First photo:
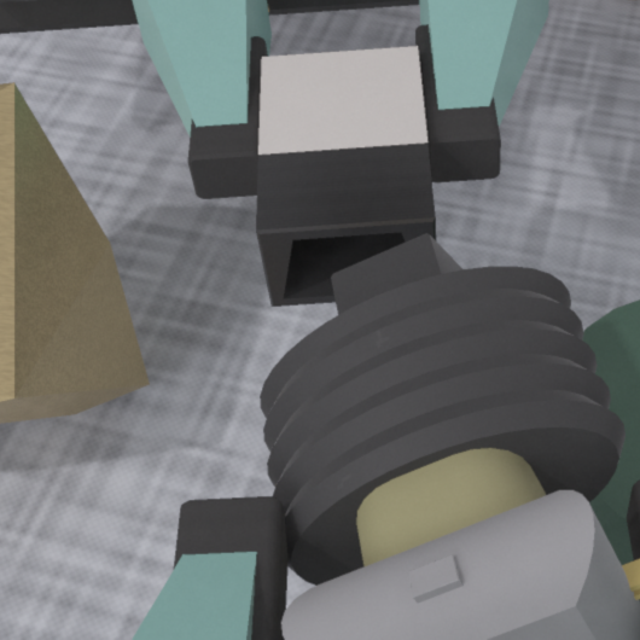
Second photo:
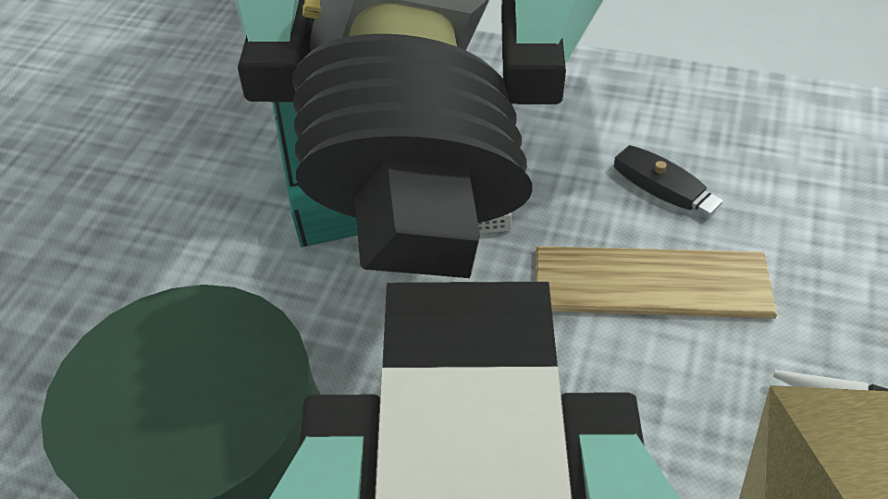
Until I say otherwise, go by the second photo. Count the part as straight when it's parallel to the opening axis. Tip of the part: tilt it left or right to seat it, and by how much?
Left by 7°
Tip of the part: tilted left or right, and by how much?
Right by 7°
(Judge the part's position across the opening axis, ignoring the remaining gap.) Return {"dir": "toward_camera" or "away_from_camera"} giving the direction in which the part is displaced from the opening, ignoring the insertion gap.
{"dir": "toward_camera"}
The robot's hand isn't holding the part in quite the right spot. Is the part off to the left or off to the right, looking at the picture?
It's off to the left.
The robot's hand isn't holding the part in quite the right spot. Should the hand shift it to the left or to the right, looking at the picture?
It should shift it to the right.
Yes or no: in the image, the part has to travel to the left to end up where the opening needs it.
No
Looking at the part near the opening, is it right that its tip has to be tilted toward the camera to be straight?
Yes
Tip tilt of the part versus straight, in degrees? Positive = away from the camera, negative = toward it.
+7°
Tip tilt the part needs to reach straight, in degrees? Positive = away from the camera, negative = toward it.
-7°
